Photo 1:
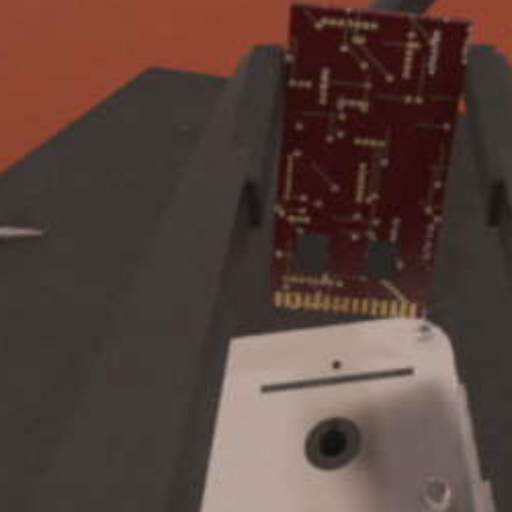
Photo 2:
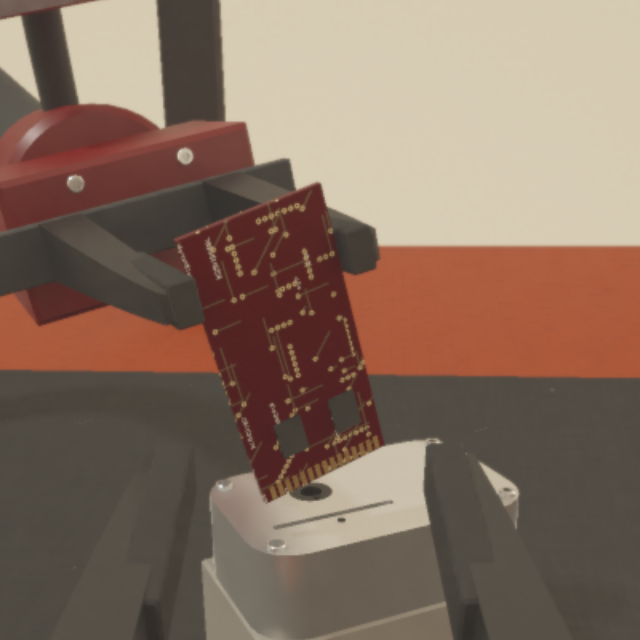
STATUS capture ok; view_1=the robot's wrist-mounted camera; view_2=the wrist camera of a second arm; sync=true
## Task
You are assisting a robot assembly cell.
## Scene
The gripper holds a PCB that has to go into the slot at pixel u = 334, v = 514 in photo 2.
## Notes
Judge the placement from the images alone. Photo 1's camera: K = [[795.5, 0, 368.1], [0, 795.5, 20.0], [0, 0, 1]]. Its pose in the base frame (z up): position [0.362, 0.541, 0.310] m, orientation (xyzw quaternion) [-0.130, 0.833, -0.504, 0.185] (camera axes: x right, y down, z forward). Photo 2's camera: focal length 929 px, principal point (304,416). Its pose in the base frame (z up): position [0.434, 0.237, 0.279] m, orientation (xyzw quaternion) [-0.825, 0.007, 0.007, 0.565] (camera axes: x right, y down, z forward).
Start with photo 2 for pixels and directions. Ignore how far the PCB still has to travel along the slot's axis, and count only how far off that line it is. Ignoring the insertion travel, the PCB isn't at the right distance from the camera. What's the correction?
Move it farther from the camera.
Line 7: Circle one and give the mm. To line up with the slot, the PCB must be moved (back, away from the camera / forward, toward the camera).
Back, away from the camera, 6.5 mm
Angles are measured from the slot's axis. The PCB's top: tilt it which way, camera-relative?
Away from the camera.
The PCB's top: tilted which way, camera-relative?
Toward the camera.
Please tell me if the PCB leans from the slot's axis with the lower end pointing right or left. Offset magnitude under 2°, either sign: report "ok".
Right
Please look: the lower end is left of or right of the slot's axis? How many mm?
2.3 mm left
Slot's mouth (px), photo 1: (336,380)
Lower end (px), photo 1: (346,310)
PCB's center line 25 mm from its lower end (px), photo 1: (358,210)
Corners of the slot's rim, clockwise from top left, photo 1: (260,385), (413,367), (413,375), (259,393)
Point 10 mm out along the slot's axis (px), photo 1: (326,346)
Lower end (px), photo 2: (324,473)
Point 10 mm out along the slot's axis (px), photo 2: (334,478)
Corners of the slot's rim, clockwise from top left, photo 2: (271,526), (390,499), (394,502), (275,529)
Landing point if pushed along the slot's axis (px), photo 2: (325,526)
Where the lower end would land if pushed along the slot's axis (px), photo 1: (359,358)
